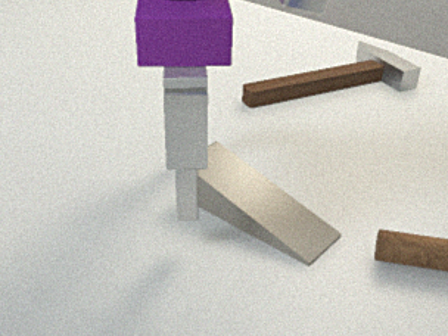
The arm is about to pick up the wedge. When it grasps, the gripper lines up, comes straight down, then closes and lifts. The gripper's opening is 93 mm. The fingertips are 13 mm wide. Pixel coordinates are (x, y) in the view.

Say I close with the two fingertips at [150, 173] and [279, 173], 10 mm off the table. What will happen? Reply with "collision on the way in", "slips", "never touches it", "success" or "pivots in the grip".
slips
